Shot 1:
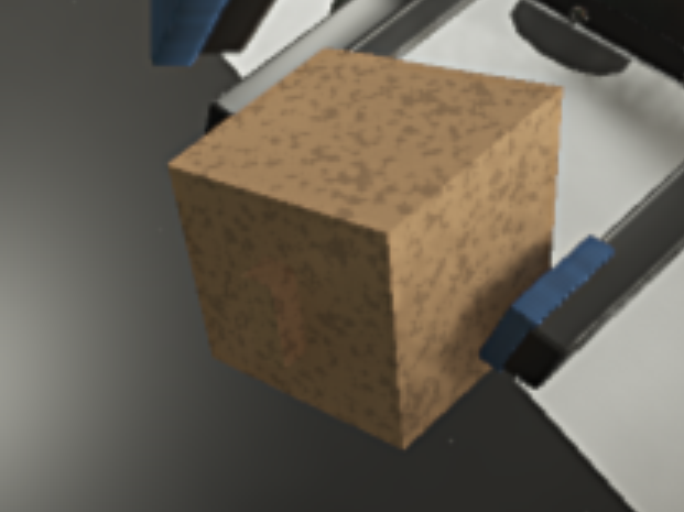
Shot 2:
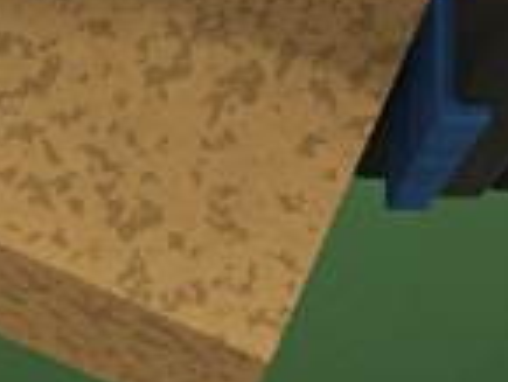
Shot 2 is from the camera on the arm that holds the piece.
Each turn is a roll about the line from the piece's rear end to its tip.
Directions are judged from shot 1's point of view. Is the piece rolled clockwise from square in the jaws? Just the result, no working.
no
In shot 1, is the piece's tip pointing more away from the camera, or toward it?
toward
